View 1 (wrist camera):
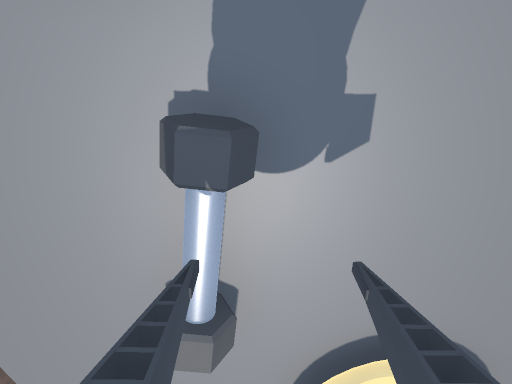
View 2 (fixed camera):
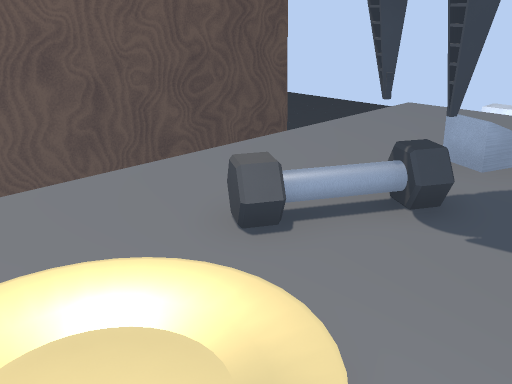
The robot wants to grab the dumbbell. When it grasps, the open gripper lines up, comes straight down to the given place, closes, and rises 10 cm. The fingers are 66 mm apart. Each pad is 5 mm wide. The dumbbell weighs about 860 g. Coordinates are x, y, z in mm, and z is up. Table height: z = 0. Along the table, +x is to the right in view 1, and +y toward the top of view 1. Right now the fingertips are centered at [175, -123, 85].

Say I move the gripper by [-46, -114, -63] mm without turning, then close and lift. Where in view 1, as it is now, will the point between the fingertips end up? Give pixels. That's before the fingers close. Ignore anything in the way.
[205, 345]

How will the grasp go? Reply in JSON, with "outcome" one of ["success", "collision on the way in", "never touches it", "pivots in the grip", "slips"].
{"outcome": "slips"}
